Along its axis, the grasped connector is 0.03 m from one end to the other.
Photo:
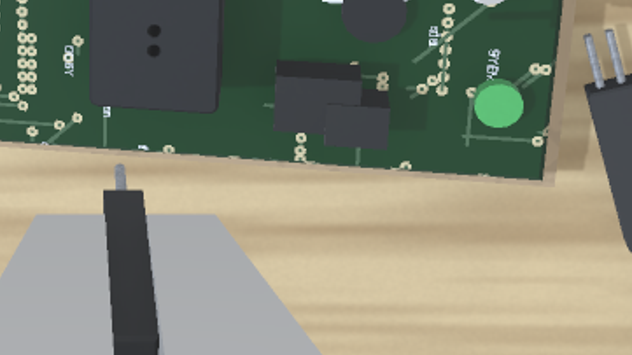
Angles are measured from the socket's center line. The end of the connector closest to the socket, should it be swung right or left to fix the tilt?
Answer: It should be swung right.

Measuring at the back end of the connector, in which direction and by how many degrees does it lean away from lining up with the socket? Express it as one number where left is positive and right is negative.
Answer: -9°
